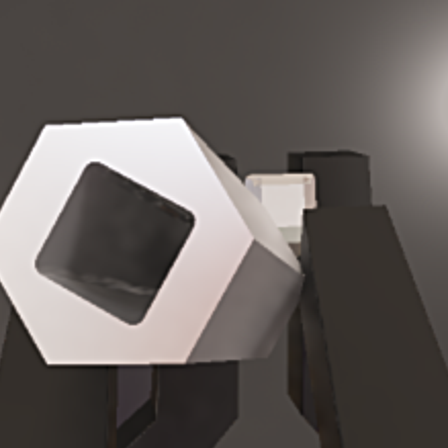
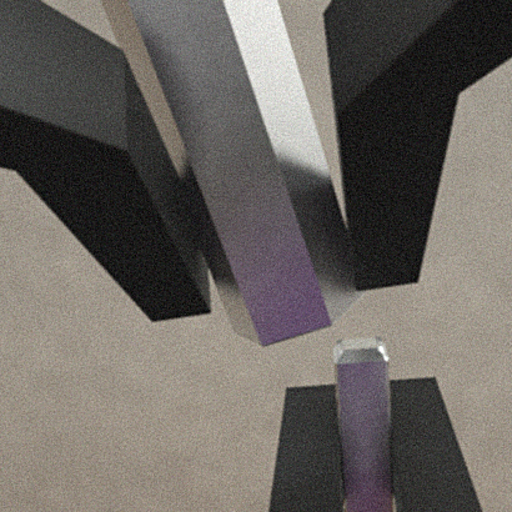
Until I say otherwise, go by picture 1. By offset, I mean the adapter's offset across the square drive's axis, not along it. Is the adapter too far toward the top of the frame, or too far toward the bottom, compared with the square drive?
Too far toward the bottom
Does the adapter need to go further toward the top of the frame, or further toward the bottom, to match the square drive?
Further toward the top
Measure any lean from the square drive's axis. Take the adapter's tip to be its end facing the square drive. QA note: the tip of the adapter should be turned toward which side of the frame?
Left
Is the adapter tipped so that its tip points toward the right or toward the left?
Its tip points toward the right.
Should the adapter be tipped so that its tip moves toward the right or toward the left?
Its tip should move toward the left.
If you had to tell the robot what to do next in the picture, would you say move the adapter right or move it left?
I'd say move it right.
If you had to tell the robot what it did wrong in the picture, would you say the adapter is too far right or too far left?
I'd say it's too far left.
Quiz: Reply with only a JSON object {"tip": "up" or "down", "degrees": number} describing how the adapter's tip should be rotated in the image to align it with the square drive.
{"tip": "down", "degrees": 5}
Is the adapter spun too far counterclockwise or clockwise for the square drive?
Clockwise
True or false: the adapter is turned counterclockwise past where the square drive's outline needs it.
False
